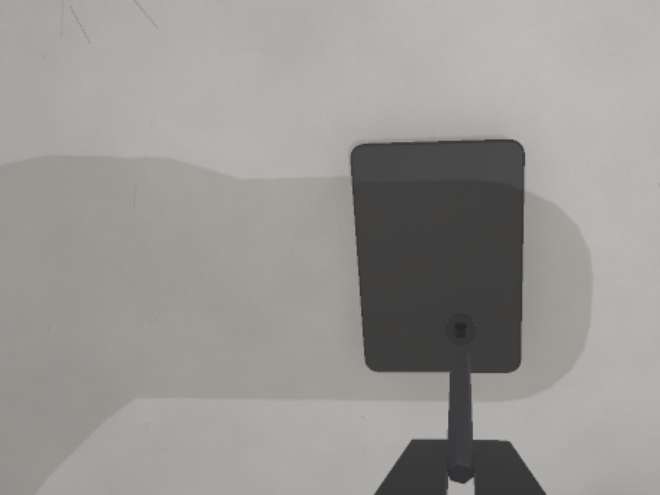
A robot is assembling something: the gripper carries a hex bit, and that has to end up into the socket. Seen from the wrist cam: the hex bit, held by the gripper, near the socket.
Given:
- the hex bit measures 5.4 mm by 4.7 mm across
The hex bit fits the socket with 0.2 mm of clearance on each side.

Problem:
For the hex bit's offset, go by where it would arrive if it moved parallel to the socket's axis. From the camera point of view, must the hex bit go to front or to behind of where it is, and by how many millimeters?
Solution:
To behind, 1.7 mm
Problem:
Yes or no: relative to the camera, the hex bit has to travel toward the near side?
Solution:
No
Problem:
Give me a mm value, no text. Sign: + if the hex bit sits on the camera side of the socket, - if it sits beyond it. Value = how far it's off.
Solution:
1.7
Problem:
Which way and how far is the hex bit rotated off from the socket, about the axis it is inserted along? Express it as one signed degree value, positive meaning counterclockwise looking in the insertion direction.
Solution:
-15°
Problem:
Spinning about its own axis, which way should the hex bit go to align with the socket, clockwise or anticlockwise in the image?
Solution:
It should go anticlockwise.
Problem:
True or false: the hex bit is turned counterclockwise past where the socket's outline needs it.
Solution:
False
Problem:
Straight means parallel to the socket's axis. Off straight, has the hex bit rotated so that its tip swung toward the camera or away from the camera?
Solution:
Toward the camera
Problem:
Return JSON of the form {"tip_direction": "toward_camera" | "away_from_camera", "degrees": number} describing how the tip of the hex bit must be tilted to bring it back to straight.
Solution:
{"tip_direction": "away_from_camera", "degrees": 3}
